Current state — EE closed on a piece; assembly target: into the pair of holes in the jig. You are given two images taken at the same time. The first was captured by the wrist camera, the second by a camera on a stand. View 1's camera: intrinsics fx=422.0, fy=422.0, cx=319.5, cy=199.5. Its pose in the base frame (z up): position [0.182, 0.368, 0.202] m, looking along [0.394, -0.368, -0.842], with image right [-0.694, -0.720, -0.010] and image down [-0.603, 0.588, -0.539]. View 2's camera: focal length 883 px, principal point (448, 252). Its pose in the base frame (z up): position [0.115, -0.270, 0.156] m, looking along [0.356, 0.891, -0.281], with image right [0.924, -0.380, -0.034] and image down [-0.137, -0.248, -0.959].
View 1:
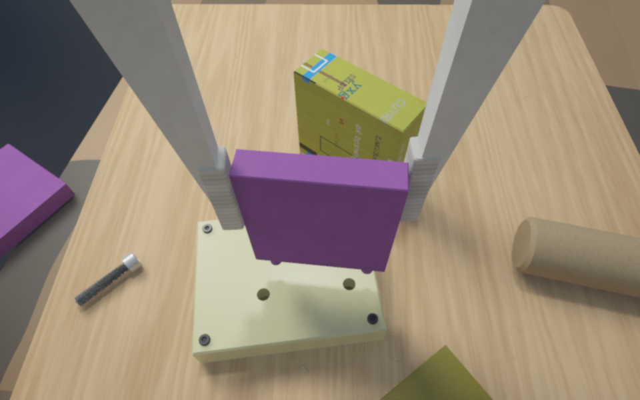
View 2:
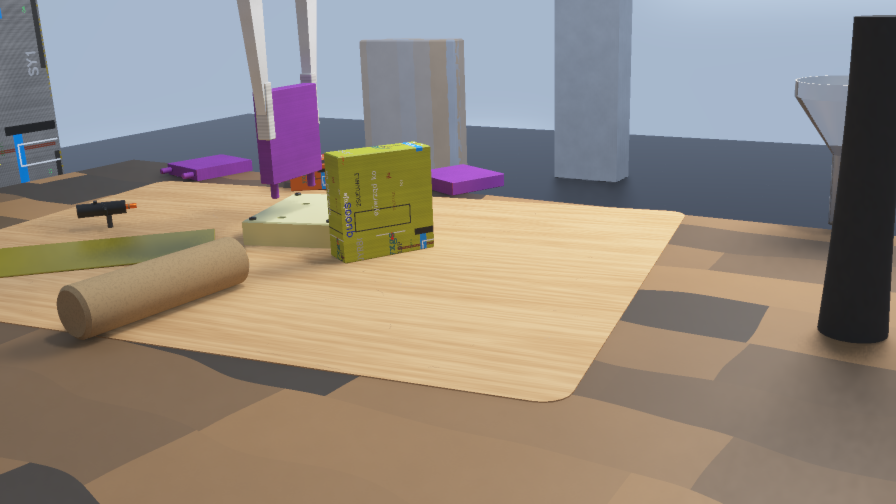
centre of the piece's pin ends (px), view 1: (321, 264)
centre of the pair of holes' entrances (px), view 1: (306, 289)
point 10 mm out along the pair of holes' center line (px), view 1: (305, 281)
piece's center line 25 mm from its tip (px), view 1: (320, 238)
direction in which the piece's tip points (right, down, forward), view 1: [0.01, 0.54, 0.84]
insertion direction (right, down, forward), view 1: [0.01, 0.54, 0.84]
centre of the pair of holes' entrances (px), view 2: (294, 210)
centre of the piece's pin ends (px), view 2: (294, 191)
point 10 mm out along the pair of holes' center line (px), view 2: (292, 196)
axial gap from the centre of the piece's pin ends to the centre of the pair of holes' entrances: 14.9 mm
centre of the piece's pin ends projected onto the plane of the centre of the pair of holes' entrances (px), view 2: (295, 213)
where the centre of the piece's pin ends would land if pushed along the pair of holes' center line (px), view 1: (321, 277)

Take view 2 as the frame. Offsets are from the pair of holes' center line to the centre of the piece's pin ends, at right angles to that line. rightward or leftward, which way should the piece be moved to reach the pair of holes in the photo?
leftward

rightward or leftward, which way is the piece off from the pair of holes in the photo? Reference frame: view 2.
rightward

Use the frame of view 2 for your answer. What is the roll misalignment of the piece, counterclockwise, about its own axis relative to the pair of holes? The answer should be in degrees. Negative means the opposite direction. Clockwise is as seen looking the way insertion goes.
-13

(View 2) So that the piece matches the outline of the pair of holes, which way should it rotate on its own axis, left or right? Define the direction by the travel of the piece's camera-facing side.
right

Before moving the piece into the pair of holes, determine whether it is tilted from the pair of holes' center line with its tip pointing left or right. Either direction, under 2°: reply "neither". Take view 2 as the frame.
neither

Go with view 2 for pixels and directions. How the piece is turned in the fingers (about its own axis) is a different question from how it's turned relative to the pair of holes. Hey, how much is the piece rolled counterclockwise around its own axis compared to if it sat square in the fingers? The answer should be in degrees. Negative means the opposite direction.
-9

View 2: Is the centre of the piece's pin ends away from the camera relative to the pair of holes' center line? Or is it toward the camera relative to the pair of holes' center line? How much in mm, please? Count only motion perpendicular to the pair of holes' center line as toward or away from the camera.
8.8 mm toward

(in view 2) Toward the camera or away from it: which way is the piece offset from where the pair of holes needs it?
Toward

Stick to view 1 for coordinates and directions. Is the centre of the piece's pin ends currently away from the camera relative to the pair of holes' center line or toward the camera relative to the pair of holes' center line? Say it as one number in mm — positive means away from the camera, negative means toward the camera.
5.1
